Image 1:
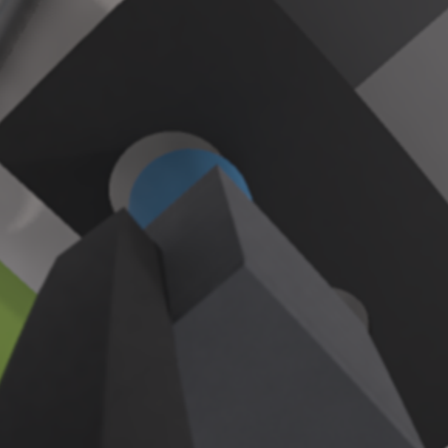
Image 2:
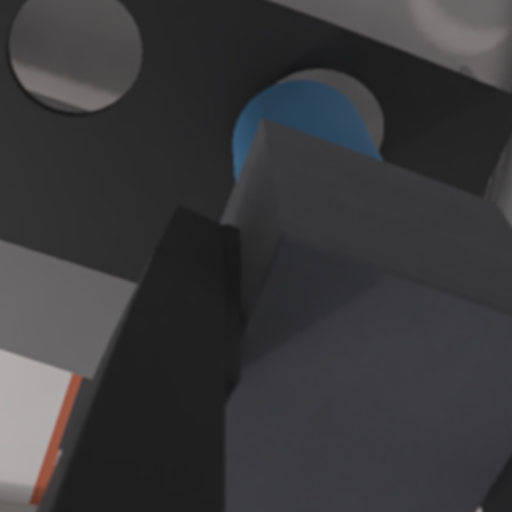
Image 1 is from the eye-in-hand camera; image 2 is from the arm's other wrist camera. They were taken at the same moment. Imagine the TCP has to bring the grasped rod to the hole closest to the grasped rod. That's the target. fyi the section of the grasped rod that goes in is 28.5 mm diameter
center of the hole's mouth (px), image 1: (171,191)
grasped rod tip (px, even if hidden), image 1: (189,204)
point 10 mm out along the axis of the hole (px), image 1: (174,205)
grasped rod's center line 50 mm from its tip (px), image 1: (202,289)
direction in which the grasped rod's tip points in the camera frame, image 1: [0.03, -0.45, 0.89]
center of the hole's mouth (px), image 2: (318,134)
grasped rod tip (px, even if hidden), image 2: (299,141)
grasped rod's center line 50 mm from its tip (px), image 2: (324,237)
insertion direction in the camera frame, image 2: [0.00, -0.46, 0.89]
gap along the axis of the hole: 4.5 mm
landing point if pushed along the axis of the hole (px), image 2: (298,134)
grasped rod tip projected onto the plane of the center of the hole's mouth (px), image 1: (187,198)
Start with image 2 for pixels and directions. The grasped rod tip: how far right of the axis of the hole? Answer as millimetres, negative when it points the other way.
-4.2
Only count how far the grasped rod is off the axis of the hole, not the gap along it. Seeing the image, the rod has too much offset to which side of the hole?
The left
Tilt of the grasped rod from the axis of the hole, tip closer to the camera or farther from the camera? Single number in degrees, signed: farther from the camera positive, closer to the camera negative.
0
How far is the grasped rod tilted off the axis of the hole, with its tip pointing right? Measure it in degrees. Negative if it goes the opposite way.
-2
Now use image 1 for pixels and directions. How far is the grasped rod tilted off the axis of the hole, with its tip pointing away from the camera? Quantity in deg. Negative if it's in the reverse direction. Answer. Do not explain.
1
